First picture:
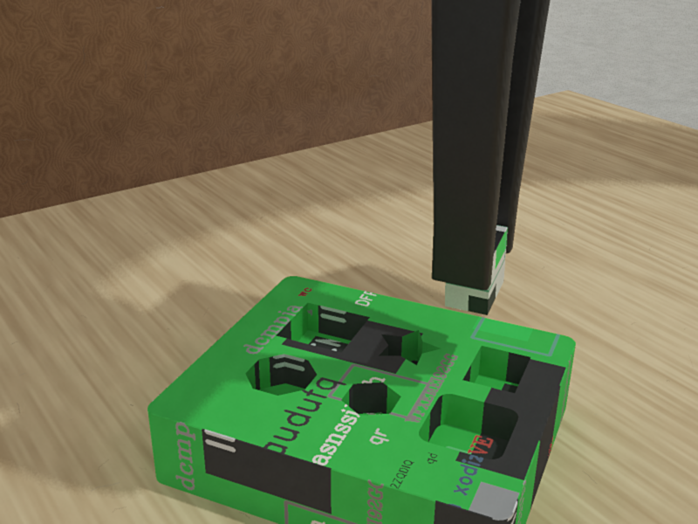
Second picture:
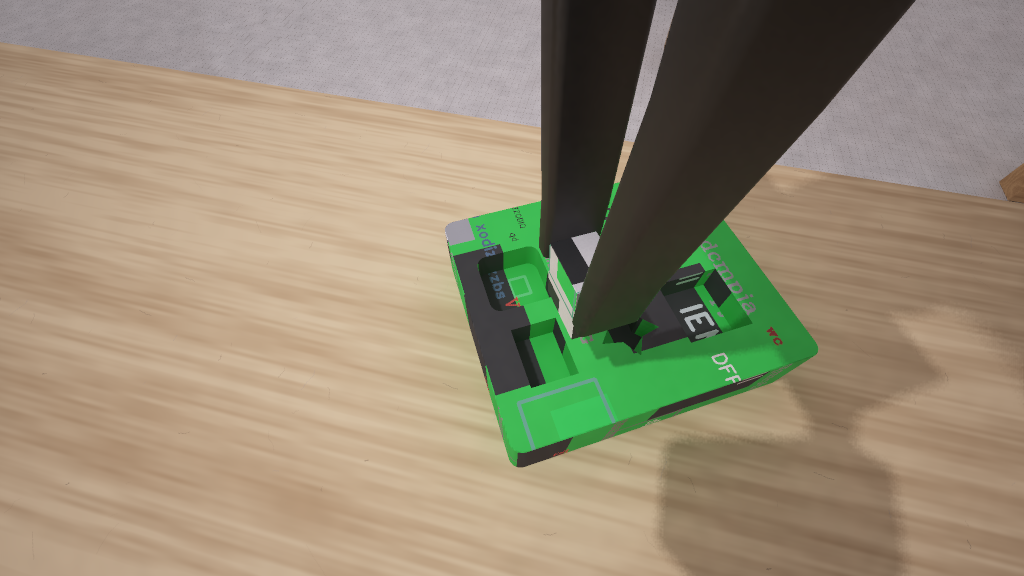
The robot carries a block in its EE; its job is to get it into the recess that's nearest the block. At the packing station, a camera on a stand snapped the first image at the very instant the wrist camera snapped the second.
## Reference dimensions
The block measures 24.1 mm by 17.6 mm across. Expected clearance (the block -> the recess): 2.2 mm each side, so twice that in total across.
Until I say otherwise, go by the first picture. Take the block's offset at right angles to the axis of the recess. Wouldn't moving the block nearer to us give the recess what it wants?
Yes
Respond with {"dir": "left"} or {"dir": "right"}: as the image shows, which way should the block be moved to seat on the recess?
{"dir": "right"}
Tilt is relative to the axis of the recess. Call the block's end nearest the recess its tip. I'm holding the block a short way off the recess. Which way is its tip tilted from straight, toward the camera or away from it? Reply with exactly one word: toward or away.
away
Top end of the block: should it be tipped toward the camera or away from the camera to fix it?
away
